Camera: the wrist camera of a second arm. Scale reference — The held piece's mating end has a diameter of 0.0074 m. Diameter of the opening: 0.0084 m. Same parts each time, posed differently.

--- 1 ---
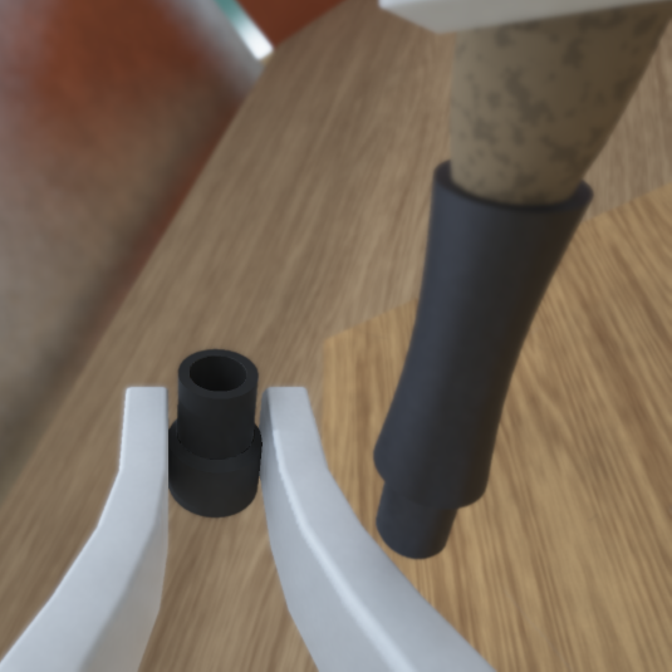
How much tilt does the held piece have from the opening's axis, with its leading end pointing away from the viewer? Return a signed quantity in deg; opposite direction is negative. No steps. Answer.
+2
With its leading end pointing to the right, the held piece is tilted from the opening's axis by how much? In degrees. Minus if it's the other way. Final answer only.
+1
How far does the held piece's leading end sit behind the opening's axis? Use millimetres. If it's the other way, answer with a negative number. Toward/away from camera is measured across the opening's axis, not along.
-23.1
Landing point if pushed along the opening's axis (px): (408, 538)

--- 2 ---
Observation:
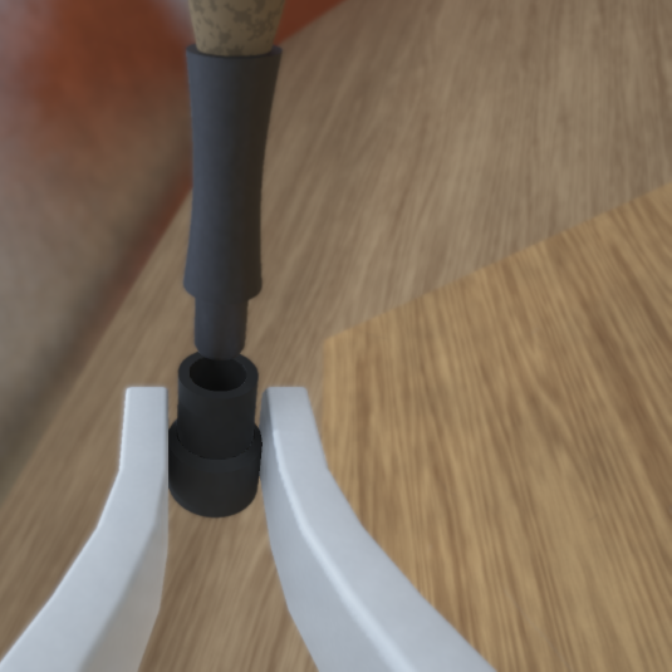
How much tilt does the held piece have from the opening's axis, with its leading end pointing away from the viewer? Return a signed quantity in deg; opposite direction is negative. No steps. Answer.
0
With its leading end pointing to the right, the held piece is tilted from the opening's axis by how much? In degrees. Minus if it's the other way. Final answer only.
0
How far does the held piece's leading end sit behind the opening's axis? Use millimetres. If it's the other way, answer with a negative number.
0.0
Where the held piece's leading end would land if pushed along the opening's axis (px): (218, 372)

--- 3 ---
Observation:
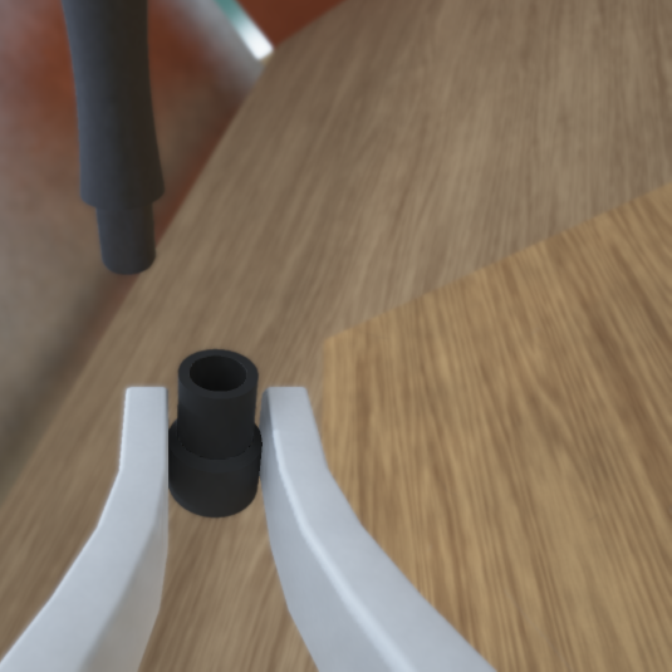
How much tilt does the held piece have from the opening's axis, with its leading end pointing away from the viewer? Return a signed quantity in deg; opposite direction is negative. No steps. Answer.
+4
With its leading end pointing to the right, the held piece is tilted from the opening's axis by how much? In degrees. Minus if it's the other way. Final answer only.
+2
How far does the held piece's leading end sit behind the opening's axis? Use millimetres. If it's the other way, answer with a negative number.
+1.3
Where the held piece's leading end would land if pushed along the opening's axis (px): (133, 366)

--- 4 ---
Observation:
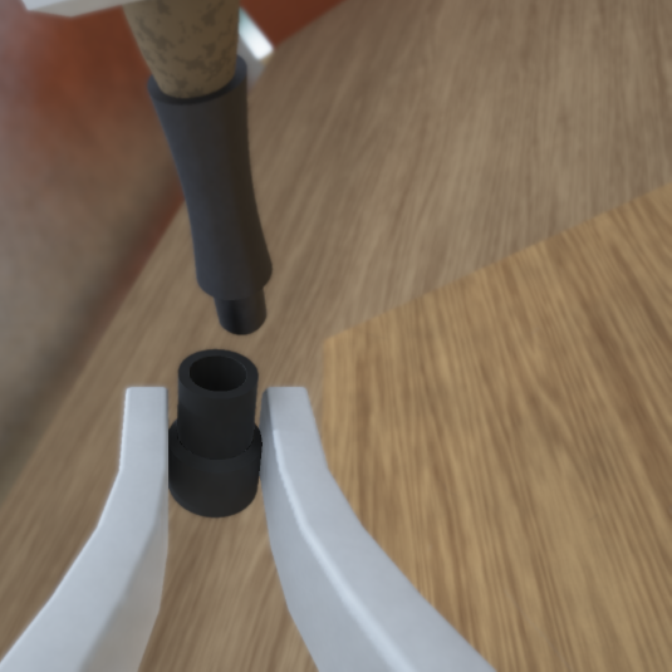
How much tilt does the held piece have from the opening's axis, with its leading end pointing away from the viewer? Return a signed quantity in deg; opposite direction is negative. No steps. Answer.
+18
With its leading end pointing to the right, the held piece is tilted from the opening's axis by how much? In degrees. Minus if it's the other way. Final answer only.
+10
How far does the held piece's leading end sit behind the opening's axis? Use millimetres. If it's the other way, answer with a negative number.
+6.6
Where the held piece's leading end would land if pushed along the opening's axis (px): (241, 347)

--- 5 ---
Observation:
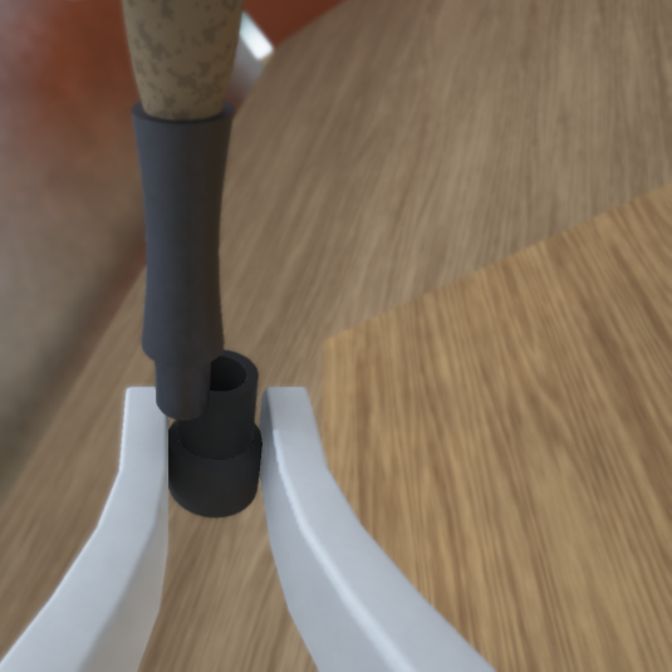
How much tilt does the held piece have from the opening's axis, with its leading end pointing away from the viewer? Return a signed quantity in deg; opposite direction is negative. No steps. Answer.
+1
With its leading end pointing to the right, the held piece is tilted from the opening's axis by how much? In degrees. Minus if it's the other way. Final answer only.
+1
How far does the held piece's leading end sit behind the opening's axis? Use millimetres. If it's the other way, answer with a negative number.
-7.6
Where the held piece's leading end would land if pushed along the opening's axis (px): (182, 405)

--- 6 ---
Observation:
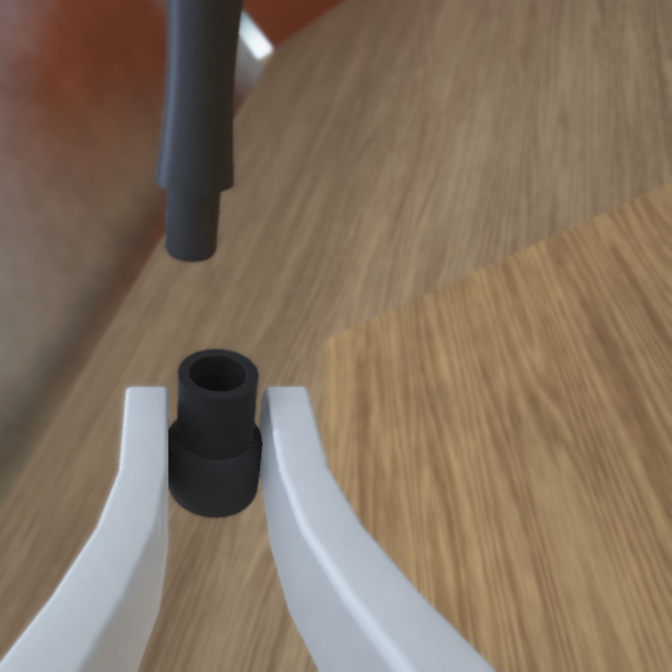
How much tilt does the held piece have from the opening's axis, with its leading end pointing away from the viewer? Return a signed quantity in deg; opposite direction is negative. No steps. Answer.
-4
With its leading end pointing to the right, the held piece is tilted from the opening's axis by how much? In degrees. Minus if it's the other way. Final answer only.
-2
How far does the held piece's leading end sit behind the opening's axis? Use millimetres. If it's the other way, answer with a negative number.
+6.0
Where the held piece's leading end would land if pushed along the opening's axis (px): (188, 347)

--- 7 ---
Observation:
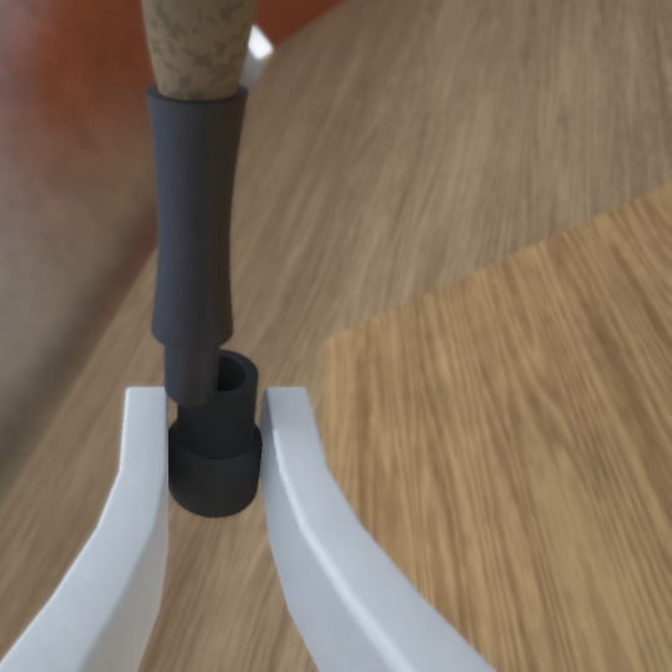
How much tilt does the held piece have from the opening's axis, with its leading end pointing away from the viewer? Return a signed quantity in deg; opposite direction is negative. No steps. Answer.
0
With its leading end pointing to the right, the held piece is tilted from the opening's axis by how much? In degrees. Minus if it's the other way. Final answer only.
0
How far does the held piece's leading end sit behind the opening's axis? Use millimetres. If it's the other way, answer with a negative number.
-6.4
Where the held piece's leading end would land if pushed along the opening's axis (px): (190, 399)
